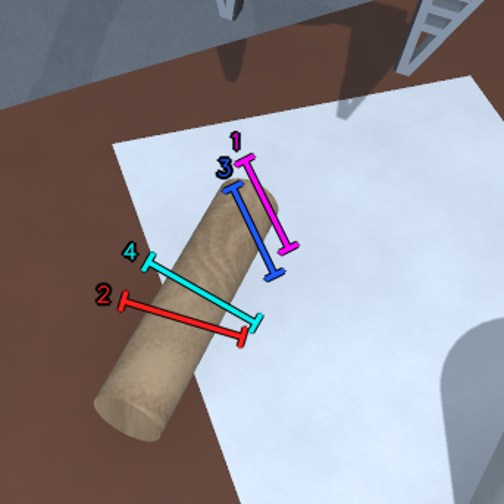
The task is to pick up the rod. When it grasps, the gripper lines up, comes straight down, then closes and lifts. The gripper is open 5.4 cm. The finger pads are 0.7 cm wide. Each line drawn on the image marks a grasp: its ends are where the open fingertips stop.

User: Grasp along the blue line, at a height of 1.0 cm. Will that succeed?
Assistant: No.
